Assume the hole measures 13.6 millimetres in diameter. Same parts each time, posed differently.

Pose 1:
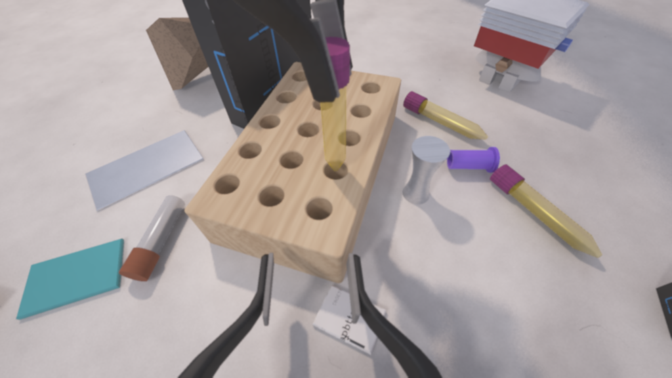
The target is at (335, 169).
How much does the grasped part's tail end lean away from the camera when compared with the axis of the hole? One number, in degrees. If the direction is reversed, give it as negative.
0
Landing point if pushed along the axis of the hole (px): (335, 169)
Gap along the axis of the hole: 0.1 mm

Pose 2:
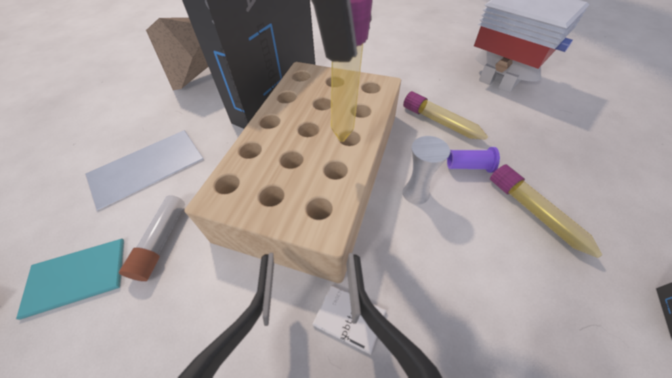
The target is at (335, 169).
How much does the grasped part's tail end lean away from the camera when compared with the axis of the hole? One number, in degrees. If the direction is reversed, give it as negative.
-7
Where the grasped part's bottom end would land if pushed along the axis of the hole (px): (342, 166)
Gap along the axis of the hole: 20.2 mm

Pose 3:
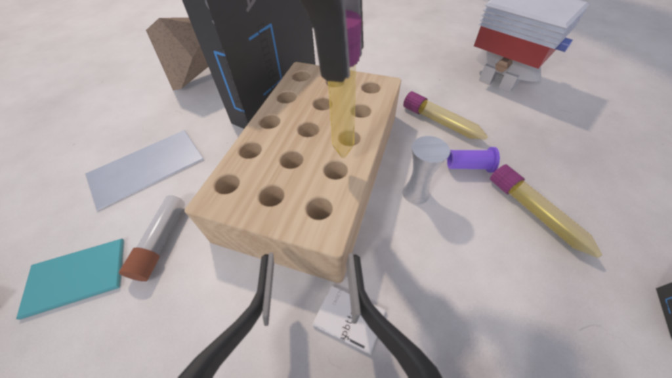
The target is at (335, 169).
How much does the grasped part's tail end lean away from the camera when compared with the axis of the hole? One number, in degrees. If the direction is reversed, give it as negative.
-2
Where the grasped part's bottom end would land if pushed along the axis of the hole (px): (343, 168)
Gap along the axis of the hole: 9.8 mm

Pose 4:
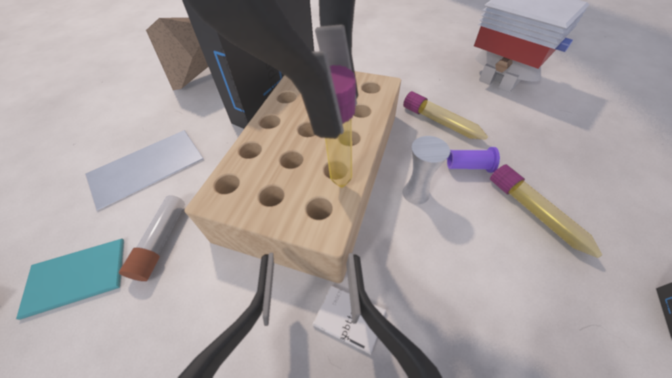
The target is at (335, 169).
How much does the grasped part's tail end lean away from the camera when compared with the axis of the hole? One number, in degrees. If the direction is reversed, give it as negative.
-7
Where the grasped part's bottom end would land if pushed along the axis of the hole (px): (341, 186)
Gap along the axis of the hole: 0.3 mm

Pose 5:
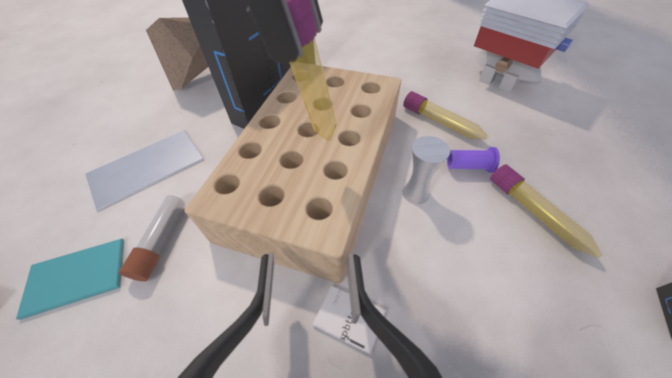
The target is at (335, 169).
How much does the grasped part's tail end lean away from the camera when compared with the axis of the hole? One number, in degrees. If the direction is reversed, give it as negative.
-7
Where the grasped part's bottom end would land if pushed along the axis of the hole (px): (330, 168)
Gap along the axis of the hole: 22.1 mm

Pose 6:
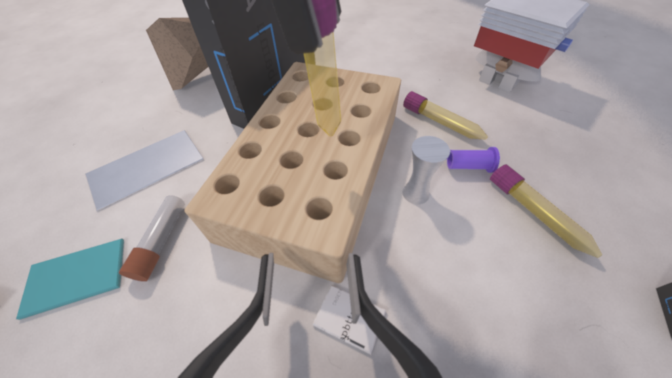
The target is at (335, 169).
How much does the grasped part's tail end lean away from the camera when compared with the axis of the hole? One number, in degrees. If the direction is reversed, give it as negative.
-8
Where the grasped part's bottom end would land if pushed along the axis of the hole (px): (332, 168)
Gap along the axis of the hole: 25.4 mm

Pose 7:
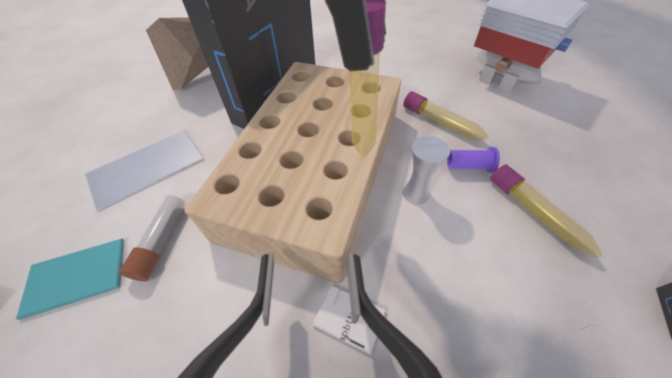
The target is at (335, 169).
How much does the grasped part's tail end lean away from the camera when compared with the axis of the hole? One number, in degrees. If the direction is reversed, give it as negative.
1
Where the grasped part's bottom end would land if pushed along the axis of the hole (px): (362, 174)
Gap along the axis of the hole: 15.0 mm

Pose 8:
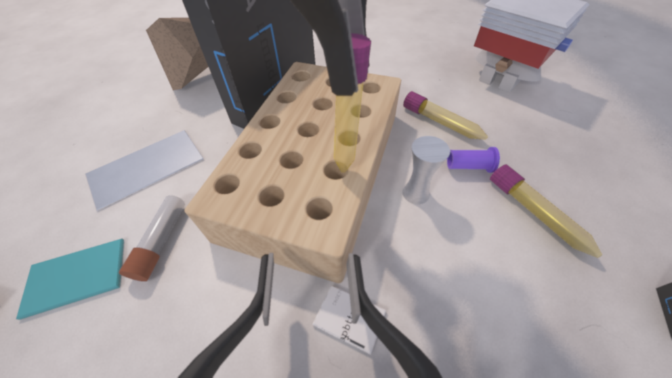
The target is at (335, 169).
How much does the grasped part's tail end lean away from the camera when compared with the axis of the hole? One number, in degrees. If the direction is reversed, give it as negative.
4
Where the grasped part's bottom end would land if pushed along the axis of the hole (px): (343, 171)
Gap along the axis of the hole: 0.3 mm
